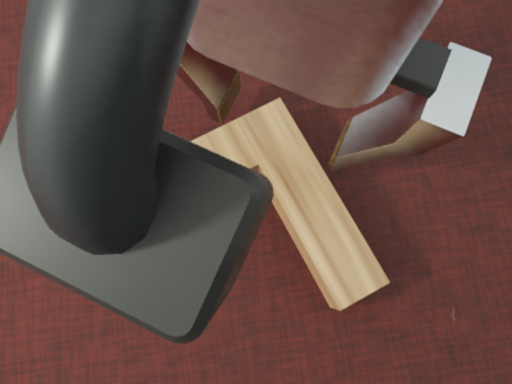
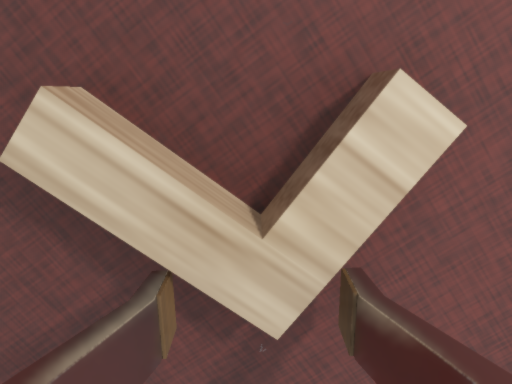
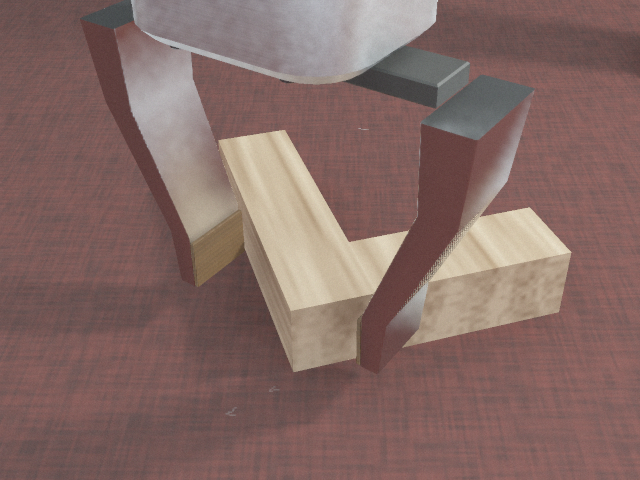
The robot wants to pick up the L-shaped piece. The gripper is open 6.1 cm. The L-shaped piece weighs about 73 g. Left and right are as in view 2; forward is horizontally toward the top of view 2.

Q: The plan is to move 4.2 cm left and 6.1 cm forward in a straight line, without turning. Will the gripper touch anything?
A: Yes.
